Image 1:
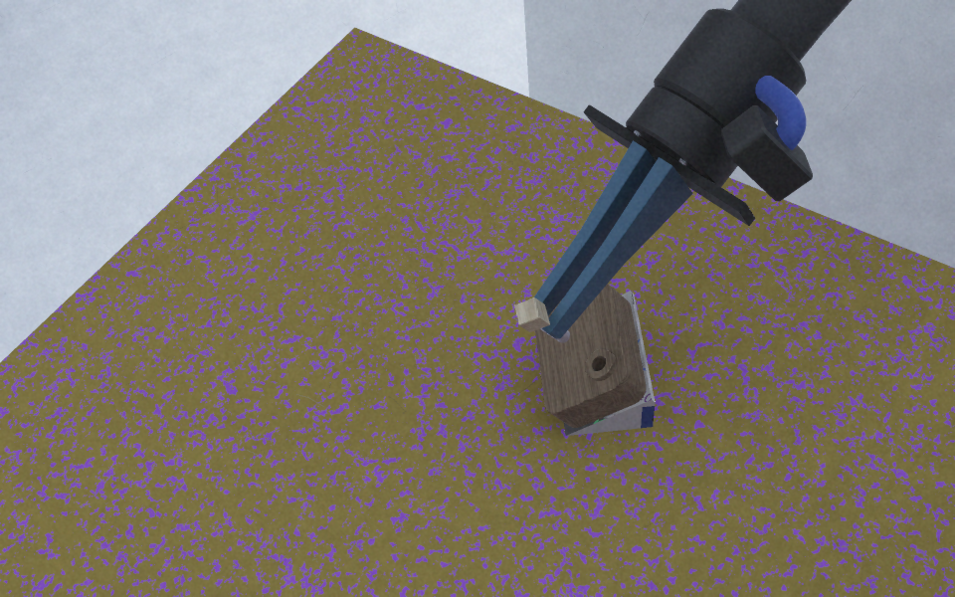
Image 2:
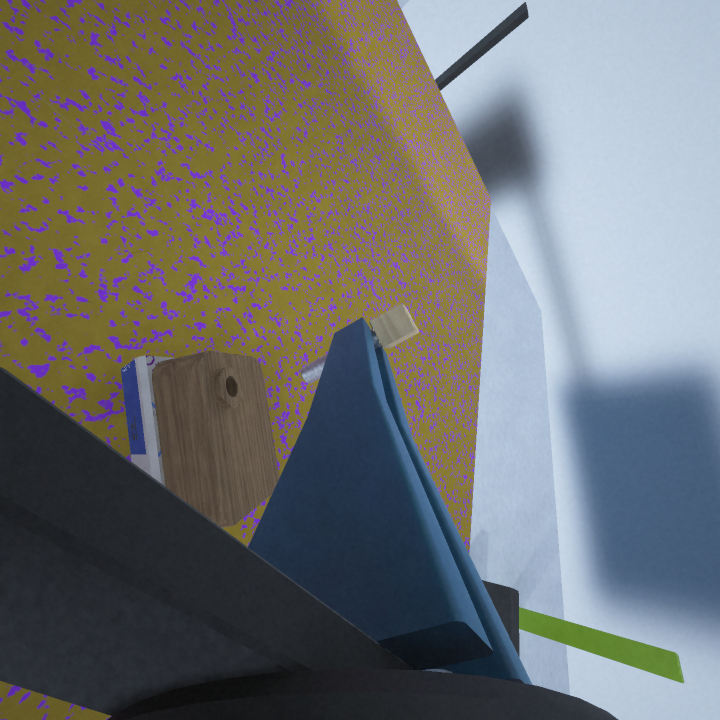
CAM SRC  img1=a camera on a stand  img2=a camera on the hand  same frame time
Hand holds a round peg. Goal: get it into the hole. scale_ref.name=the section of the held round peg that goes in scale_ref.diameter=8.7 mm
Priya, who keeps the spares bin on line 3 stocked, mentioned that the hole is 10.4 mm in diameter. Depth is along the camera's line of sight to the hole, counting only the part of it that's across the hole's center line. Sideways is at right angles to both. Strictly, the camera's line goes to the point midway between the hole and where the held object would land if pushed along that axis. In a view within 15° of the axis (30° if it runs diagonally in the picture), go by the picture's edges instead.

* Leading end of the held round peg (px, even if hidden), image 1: (563, 336)
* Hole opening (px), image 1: (598, 363)
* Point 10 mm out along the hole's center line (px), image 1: (590, 356)
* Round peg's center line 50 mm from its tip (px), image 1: (531, 314)
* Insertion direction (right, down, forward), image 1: [0.60, 0.45, 0.66]
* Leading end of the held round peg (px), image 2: (305, 376)
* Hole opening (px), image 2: (232, 386)
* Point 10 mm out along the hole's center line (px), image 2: (250, 383)
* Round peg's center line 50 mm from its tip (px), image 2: (396, 326)
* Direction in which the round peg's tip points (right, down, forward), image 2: [-0.85, 0.45, 0.26]
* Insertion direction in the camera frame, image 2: [-0.97, 0.19, 0.14]
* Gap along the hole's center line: 37.6 mm
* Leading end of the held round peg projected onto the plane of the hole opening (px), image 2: (234, 390)
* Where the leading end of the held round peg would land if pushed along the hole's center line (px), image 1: (596, 361)
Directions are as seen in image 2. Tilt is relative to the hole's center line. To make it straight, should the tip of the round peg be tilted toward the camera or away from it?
The tip should be tilted 8° toward the camera.
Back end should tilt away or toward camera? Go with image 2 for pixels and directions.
away
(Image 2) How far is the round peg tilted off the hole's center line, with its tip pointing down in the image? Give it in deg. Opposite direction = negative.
16
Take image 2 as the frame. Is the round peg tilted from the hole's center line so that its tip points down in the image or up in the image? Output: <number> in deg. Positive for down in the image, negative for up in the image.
16
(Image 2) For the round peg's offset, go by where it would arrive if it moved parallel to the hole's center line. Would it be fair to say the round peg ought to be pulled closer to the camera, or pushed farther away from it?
pulled
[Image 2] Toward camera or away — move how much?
1.0 mm toward the camera.
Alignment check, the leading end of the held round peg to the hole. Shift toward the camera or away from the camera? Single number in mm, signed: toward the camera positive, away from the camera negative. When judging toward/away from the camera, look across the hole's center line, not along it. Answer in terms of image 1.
2.2
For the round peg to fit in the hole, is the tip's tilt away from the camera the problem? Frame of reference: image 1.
Yes
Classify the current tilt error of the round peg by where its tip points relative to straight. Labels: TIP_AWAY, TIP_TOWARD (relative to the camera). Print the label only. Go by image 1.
TIP_AWAY
